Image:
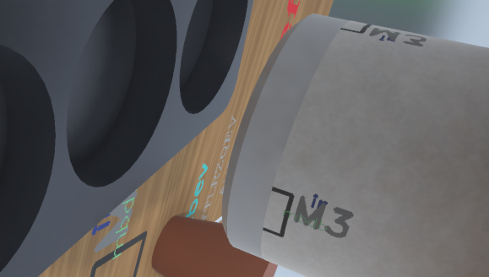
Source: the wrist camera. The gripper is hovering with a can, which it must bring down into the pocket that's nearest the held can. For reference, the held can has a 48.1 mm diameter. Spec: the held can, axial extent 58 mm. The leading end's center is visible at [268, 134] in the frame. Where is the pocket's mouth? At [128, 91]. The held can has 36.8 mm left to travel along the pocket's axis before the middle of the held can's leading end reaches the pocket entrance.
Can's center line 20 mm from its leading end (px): [369, 164]
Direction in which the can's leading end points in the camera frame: [-0.85, -0.34, 0.41]
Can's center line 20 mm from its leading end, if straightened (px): [368, 167]
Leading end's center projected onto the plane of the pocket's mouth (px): [116, 84]

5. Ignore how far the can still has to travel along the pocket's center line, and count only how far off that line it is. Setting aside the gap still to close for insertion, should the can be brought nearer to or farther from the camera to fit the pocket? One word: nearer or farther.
farther

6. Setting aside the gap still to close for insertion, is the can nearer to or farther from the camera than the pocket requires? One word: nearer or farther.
nearer

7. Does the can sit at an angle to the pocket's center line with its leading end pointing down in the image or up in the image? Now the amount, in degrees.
1 degree down

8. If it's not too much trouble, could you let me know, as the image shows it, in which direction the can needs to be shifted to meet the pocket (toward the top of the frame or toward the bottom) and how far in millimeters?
Toward the bottom of the frame, 1 mm

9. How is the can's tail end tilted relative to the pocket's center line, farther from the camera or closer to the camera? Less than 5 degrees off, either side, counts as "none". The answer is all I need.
none
